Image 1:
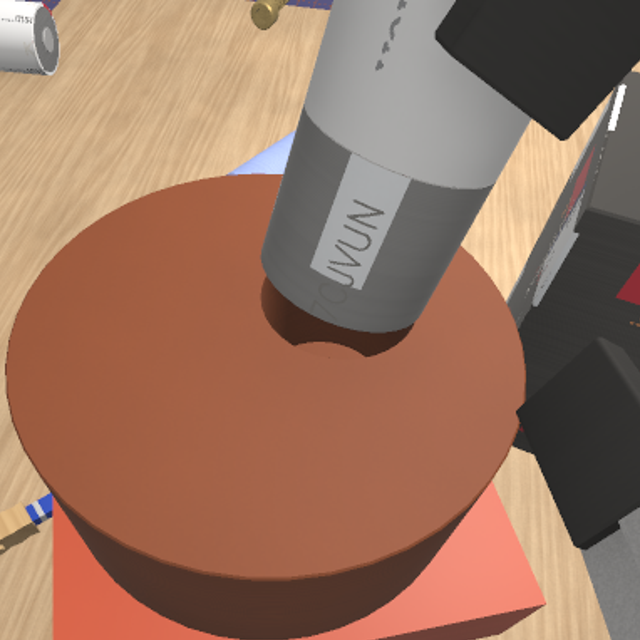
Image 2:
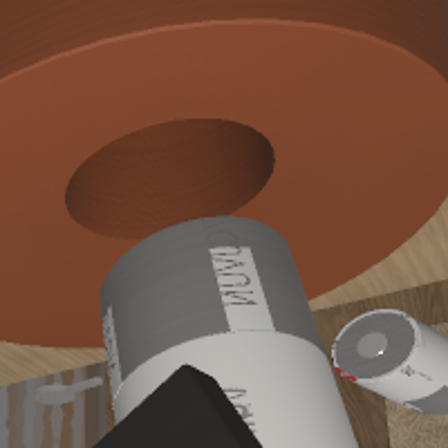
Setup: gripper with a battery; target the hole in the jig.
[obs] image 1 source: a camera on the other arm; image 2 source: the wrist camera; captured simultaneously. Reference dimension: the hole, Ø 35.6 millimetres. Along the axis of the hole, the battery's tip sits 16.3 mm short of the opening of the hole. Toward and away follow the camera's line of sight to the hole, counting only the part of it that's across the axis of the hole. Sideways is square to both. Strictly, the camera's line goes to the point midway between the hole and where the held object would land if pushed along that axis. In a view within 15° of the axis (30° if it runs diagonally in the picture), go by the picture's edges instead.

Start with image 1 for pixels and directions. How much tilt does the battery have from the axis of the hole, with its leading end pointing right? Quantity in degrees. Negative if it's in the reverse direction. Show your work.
Leading end at [343, 277]
30 mm back along its center line: [410, 117]
If it were straight, that would be at [368, 127]
The difference has a component of 40.3 px right
At about 6.59 px/mm, that's 40.3 / 6.59 = 6.1 mm
Its tail end leans asin(6.1 / 30) = 12° that way, so its leading end points left
Answer: -12
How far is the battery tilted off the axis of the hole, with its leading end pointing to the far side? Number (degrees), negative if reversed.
-12
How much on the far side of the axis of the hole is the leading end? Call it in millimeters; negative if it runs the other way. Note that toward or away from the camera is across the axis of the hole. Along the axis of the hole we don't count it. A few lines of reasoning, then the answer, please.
Image 1: leading end at [343, 277], hole at [339, 297]
Image 2: leading end at [190, 285], hole at [163, 186]
Let g be the gap along the axis, d the offset away from image 1's camera, and s the offset to the right in image 1
s ≈ 0.1 mm
In image 1 it looks 3.9 mm out along the axis: 0.71 g + 0.71 d = 3.9
In image 2 it looks 19.1 mm out along the axis: 0.82 g - 0.54 d - 0.21 s = 19.1
Solving: g = 16.2 mm, d = -10.7 mm
Answer: -10.7
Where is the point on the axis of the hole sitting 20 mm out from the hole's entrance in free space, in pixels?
[351, 225]
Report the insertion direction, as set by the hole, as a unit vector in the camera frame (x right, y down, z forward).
[-0.02, 0.54, 0.84]
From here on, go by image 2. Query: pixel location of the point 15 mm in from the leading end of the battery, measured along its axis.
[203, 342]
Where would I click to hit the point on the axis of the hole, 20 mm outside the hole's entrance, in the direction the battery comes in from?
[166, 279]
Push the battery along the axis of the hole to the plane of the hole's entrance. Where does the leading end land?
[187, 212]
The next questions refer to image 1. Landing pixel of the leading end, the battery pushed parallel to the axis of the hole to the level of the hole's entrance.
[333, 333]
